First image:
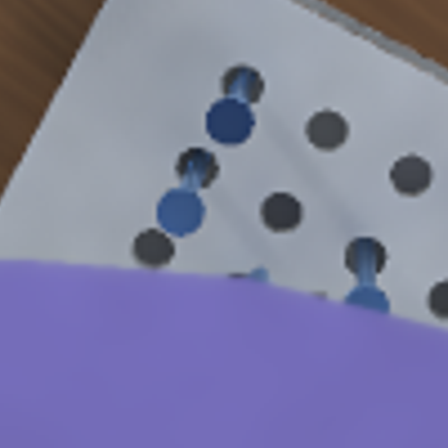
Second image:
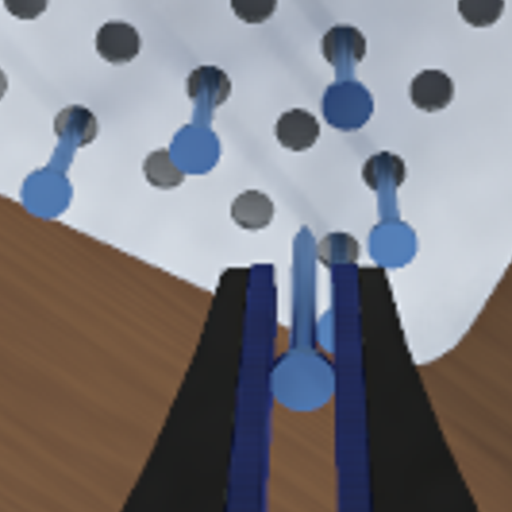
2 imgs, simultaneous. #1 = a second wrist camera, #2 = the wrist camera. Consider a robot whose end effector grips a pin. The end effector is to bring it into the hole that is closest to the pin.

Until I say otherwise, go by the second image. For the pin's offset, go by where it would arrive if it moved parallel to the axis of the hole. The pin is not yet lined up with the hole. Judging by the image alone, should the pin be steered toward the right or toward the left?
Toward the left

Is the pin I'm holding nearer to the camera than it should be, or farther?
It's farther than it should be.
